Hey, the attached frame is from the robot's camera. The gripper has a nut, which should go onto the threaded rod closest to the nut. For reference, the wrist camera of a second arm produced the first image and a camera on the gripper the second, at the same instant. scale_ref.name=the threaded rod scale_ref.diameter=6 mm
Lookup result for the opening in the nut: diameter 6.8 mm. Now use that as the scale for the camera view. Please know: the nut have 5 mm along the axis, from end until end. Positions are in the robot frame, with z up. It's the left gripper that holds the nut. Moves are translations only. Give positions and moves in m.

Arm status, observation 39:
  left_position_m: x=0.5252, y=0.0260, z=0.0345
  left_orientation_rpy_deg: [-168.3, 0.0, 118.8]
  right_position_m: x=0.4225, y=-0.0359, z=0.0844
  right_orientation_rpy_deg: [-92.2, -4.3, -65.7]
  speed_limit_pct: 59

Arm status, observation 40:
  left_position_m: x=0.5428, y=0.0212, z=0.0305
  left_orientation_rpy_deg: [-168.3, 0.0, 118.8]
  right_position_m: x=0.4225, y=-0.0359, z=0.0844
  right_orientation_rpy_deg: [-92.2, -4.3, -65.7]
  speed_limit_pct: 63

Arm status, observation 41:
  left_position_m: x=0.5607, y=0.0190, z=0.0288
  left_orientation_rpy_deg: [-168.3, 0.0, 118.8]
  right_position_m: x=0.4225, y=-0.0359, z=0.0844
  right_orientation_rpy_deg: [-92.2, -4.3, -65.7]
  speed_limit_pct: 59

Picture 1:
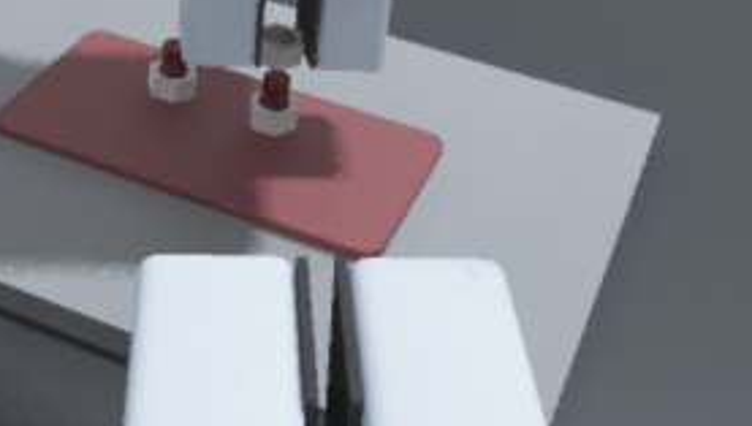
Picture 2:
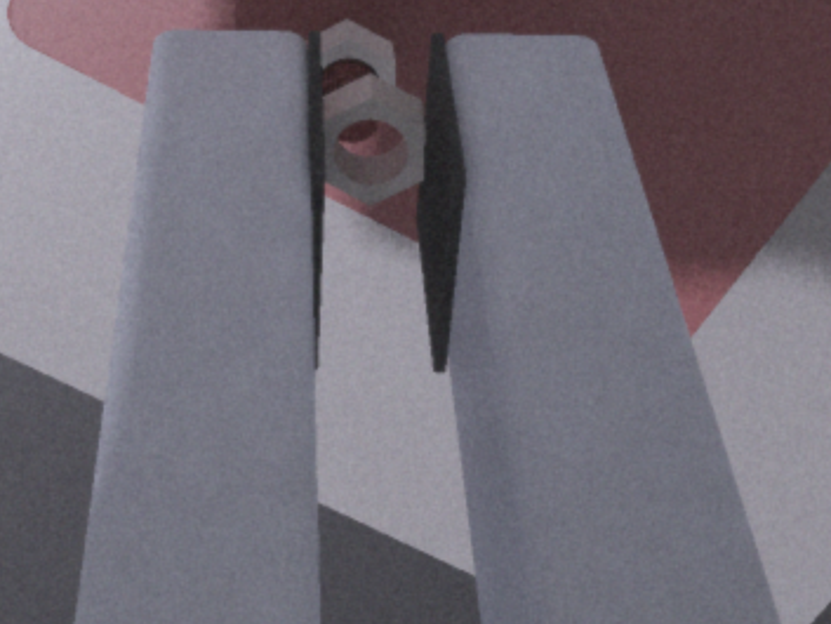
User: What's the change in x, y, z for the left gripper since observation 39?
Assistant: x=0.0355, y=-0.0070, z=-0.0057
